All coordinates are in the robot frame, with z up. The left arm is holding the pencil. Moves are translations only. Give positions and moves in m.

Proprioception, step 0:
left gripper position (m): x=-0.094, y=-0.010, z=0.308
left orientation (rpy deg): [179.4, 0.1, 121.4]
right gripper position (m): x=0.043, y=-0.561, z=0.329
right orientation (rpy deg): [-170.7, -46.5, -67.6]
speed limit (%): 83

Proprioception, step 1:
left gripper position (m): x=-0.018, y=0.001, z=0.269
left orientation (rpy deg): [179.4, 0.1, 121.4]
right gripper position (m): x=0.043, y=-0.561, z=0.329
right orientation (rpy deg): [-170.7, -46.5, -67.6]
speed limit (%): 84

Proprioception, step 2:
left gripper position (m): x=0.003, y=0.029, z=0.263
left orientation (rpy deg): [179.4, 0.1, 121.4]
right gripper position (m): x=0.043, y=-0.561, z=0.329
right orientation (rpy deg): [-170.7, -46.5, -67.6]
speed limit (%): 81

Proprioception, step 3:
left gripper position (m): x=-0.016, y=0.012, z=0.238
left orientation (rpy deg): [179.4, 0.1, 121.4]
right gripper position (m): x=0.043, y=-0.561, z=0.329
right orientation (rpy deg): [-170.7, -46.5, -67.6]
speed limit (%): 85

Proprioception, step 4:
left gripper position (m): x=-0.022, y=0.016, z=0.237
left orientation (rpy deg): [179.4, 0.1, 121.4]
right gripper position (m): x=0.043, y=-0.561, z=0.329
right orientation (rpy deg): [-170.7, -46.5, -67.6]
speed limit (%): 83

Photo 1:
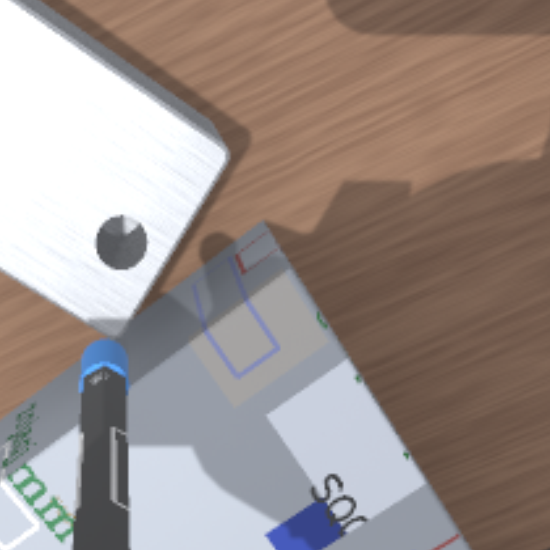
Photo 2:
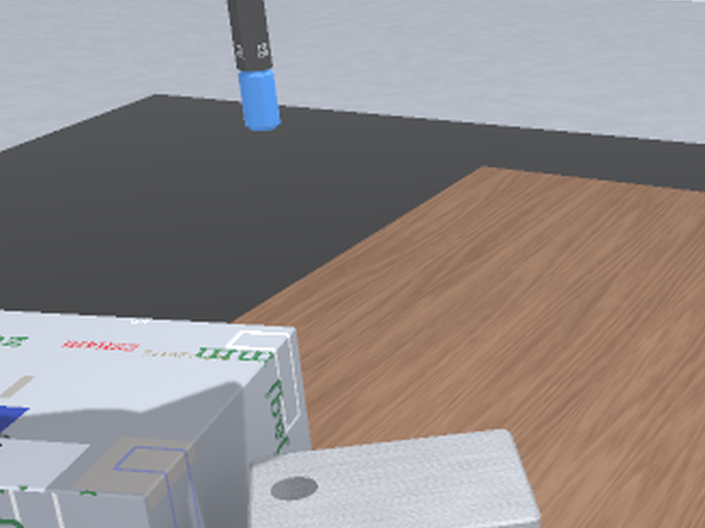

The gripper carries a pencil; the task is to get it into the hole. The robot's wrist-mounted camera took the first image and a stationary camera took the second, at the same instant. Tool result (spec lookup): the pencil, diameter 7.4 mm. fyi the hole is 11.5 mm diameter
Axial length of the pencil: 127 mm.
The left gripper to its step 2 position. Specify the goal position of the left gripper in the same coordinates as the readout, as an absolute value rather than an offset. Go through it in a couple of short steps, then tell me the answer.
Now at x=-0.022, y=0.016, z=0.237
Move by x=0.025, y=0.013, z=0.026
x: -0.022 + 0.025 = 0.003
y: 0.016 + 0.013 = 0.029
z: 0.237 + 0.026 = 0.263
Answer: x=0.003, y=0.029, z=0.263
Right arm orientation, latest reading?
[-170.7, -46.5, -67.6]
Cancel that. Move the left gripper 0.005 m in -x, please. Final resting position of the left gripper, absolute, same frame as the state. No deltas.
x=-0.027, y=0.016, z=0.237
